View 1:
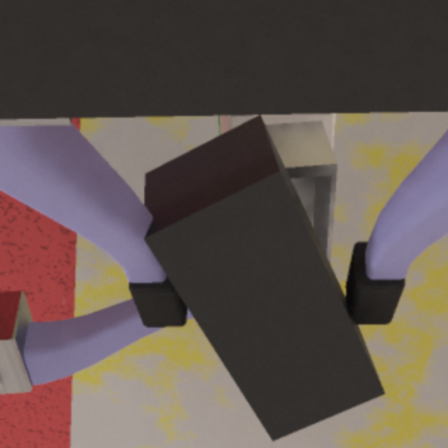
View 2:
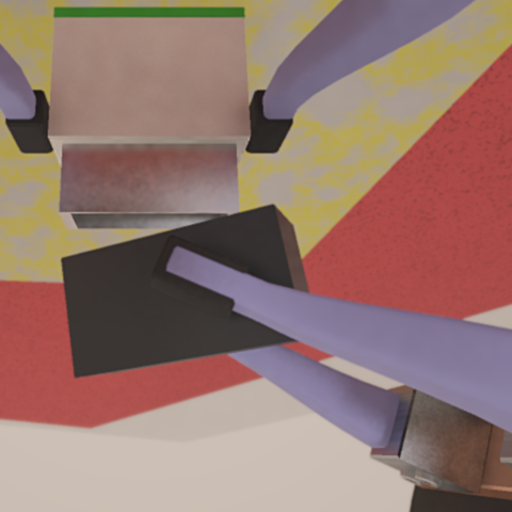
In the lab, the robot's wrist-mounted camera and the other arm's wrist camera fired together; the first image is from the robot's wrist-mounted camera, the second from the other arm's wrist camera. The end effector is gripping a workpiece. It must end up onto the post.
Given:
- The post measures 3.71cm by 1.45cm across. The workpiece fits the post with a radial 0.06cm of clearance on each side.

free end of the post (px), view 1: [293, 255]
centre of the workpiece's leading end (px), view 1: [258, 251]
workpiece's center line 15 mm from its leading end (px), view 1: [269, 295]
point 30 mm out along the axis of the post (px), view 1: [321, 369]
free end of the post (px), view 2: [149, 221]
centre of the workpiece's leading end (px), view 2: [178, 240]
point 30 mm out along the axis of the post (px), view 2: [149, 364]
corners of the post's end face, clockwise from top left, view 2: [58, 212], [239, 212], [230, 229], [68, 229]
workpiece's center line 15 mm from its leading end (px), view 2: [192, 314]
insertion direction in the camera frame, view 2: [0.00, -0.96, 0.29]
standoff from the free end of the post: 6 mm
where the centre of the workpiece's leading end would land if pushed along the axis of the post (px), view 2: [178, 212]
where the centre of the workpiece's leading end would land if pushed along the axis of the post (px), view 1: [255, 231]

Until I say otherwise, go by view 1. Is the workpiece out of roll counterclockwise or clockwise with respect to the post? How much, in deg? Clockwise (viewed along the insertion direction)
counterclockwise, 23.1°

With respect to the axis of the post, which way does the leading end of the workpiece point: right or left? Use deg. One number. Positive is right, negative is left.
-1.4

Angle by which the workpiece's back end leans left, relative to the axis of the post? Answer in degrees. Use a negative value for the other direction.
-1.4

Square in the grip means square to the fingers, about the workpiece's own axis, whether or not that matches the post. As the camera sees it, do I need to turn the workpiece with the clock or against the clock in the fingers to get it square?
with

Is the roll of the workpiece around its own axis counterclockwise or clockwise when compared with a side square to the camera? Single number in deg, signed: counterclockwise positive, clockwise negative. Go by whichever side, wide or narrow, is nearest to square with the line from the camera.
13.1

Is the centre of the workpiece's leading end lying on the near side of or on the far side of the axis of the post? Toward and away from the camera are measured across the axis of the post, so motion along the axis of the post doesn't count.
near side

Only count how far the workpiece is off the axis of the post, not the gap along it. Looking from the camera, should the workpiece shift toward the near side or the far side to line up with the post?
Far side

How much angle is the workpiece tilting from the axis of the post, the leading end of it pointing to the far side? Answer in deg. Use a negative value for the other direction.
8.8

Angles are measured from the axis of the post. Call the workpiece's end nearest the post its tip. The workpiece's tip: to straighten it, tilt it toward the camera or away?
Toward, by 8.8°.

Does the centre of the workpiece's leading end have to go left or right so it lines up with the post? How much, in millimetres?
right, 6 mm

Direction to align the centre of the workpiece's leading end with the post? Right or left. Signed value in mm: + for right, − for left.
6

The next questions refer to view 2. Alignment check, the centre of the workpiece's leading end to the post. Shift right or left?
left

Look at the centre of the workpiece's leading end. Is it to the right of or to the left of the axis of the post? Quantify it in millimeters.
right, 6 mm

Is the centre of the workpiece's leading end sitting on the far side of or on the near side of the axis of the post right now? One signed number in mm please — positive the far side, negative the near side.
-7
